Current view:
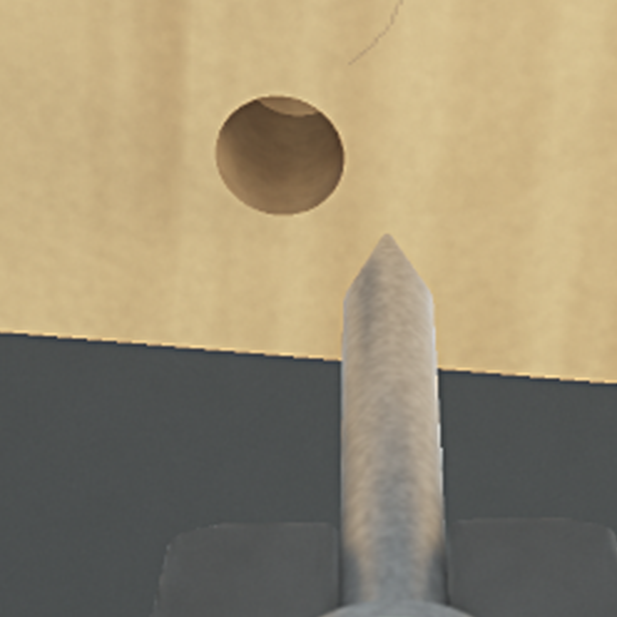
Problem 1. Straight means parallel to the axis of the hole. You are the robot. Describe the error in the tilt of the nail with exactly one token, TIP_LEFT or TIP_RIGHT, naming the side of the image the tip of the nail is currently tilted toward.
TIP_LEFT
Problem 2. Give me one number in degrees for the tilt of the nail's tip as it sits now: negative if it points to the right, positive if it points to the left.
+3°
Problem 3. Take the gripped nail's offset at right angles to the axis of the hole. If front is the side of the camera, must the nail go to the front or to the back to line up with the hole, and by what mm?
To the front, 2.8 mm.
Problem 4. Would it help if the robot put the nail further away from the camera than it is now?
No
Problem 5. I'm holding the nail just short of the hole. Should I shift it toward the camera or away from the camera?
I should shift it toward the camera.
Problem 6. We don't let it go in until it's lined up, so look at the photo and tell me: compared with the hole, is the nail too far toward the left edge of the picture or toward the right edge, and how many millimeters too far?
Toward the right edge, 5.6 mm
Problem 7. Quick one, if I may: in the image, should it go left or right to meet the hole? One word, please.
left
